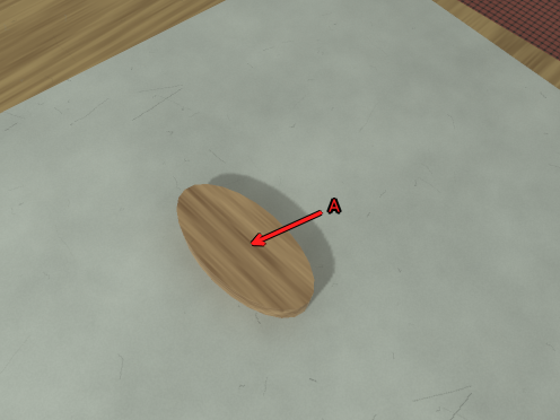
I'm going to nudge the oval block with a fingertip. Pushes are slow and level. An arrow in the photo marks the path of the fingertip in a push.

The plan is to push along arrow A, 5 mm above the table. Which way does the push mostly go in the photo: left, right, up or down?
left

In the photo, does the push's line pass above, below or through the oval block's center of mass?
Through it

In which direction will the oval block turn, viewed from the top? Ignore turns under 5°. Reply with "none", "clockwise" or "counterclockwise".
none
